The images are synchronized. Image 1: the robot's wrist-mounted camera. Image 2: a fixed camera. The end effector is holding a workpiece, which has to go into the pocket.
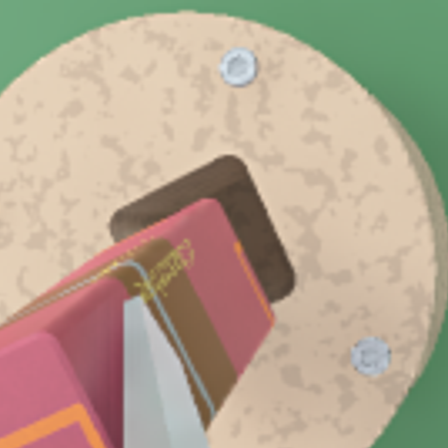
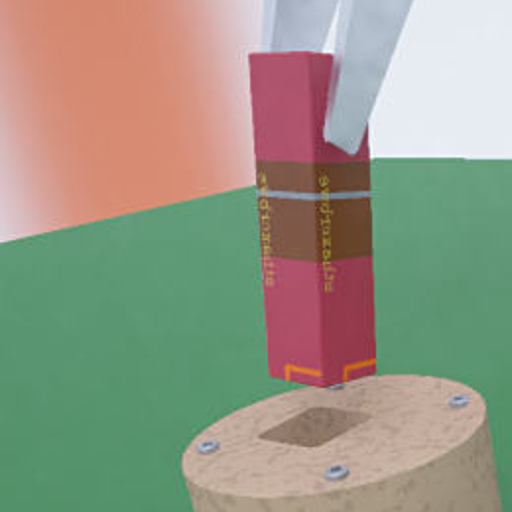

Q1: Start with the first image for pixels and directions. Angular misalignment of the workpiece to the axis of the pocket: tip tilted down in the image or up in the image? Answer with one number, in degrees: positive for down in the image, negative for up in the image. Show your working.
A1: Tip at (184, 289)
50 mm back along its center line: (105, 370)
If it were straight, that would be at (98, 306)
The difference has a component of 64.7 px down in the image
At about 7.63 px/mm, that's 64.7 / 7.63 = 8.5 mm
Its rear end leans asin(8.5 / 50) = 10° that way, so its tip points up in the image
Answer: -10

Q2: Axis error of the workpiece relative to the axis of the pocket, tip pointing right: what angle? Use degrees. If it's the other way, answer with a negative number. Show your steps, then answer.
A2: Tip at (184, 289)
50 mm back along its center line: (105, 370)
If it were straight, that would be at (98, 306)
The difference has a component of 5.8 px right
At about 7.29 px/mm, that's 5.8 / 7.29 = 0.8 mm
Its rear end leans asin(0.8 / 50) = 1° that way, so its tip points left
Answer: -1

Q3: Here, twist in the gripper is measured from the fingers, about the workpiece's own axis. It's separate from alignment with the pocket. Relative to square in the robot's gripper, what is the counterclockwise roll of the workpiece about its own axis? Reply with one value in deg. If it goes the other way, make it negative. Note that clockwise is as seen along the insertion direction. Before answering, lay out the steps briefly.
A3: Across its tip, its midline runs from (153, 228) to (214, 350)
Square in the fingers, that would run from (154, 228) to (213, 350)
So it's rolled about 1° counterclockwise
Answer: +1

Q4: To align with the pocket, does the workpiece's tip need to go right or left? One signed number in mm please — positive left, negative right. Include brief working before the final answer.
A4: Tip at (184, 289), pocket at (200, 252)
Gap along the axis ≈ 14.6 mm
Pushed straight in, it lands at (203, 286)
Its miss has a component of 3.0 px right
Scale that way ≈ 5.64 px/mm
Offset = 3.0 / 5.64 = 0.5 mm
Answer: +0.5

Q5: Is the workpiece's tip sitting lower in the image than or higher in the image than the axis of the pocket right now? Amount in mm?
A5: 5.8 mm lower

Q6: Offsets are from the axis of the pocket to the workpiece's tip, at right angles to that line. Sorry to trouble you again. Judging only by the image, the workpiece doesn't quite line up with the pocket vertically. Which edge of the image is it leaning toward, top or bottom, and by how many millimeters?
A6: Bottom, 5.8 mm

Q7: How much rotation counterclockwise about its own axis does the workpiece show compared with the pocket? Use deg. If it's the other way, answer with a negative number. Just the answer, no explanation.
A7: 0
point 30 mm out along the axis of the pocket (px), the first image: (158, 256)
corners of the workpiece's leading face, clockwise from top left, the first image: (95, 258), (213, 198), (275, 322), (156, 376)
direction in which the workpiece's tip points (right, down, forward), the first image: [0.32, -0.30, 0.90]
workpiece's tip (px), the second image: (323, 375)
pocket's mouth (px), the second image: (315, 426)
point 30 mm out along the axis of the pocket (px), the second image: (294, 331)
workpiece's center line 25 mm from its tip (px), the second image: (319, 292)
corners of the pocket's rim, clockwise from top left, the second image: (252, 437), (316, 405), (377, 414), (315, 449)
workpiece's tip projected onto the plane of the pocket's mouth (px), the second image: (333, 420)

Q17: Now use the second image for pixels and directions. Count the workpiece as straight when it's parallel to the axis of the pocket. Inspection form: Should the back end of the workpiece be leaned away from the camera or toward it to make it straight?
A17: The back end should be leaned 3° toward the camera.

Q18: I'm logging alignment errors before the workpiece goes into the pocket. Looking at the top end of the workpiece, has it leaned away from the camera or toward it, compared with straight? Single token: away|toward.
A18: away
